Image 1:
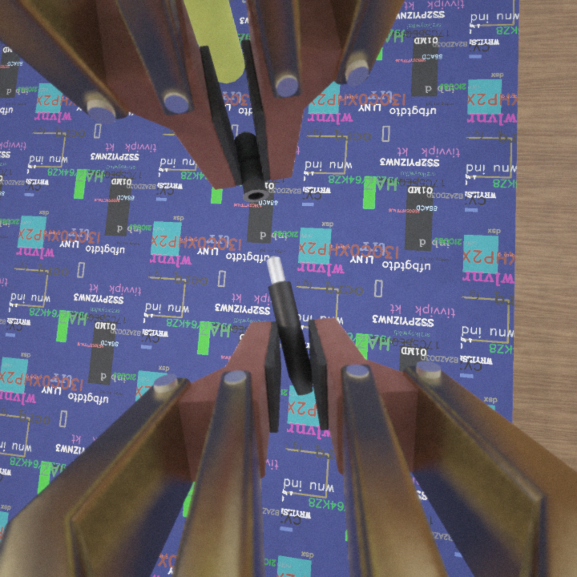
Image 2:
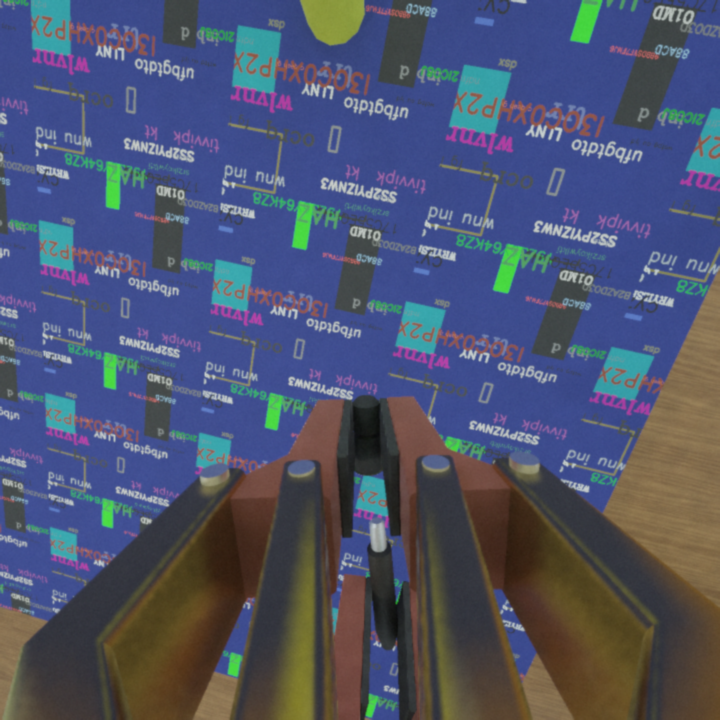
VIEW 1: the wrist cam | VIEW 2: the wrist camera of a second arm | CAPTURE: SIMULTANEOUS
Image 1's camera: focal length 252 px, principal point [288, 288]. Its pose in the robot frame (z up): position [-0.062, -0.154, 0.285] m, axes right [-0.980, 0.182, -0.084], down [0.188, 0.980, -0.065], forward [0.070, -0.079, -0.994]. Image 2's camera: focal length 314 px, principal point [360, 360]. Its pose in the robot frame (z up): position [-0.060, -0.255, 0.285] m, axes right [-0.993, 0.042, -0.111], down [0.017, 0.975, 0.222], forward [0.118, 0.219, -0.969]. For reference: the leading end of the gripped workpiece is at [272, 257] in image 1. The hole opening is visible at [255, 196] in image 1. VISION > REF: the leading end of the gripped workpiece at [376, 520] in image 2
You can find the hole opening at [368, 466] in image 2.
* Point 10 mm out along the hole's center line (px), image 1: [260, 221]
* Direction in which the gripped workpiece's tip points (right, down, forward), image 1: [-0.23, -0.96, 0.14]
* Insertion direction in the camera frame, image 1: [-0.18, -0.98, 0.06]
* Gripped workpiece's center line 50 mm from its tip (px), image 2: [387, 639]
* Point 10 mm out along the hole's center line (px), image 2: [369, 493]
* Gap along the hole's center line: 2.4 cm
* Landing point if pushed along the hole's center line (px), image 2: [374, 460]
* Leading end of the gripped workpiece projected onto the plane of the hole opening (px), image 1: [261, 198]
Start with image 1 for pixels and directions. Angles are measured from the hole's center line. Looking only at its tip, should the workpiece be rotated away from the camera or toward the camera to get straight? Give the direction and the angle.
Toward the camera, 5°
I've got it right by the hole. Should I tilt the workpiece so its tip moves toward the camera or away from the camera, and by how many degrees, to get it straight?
Tip toward the camera, 5°
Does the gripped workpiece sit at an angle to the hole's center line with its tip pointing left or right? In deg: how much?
Left, 3°
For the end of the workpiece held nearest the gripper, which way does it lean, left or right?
right
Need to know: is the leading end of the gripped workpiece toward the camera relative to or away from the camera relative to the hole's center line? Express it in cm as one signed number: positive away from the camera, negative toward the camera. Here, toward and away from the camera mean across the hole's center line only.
0.3
